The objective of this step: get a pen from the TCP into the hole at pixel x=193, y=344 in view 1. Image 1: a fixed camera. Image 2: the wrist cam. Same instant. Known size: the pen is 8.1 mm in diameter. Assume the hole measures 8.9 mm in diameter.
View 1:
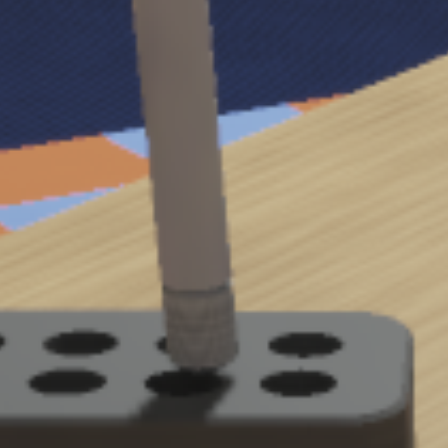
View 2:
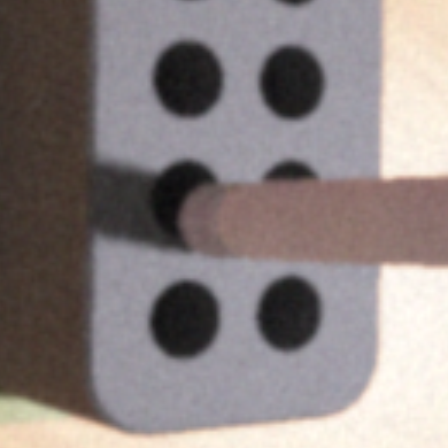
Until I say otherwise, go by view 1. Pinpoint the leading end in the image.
[204, 361]

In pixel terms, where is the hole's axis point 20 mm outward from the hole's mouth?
[186, 178]

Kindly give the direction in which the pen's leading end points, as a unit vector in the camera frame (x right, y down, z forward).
[0.03, 0.86, 0.50]

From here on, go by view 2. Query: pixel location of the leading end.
[211, 220]

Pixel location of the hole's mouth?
[290, 197]

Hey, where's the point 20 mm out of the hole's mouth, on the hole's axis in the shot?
[387, 203]

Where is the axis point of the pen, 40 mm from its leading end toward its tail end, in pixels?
[393, 221]

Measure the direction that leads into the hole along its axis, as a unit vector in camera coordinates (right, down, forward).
[-0.58, 0.02, 0.81]

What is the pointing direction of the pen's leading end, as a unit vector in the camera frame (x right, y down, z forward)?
[-0.53, 0.07, 0.85]

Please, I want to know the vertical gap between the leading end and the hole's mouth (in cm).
0.18 cm

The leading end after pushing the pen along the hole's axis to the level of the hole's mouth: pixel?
[204, 219]

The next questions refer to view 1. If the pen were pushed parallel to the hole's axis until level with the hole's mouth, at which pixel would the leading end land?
[204, 376]

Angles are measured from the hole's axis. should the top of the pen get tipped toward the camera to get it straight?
no

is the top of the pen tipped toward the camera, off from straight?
yes

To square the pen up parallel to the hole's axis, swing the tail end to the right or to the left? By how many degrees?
Right, 3°

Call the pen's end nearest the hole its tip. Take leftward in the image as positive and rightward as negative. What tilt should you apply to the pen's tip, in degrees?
3°

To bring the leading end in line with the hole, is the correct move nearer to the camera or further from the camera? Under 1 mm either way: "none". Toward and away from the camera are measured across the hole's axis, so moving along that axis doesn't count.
Further

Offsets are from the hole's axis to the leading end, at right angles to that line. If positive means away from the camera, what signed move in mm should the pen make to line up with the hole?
+11.2 mm
